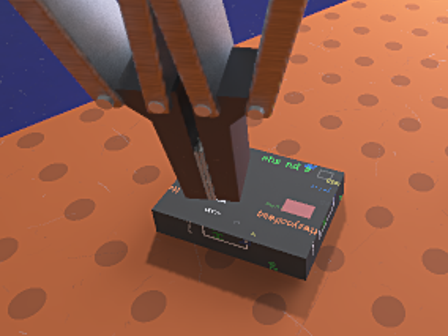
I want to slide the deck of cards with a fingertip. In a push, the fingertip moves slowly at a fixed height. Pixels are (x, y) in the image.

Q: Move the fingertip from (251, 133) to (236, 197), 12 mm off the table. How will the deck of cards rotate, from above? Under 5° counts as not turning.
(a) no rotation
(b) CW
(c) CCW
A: c
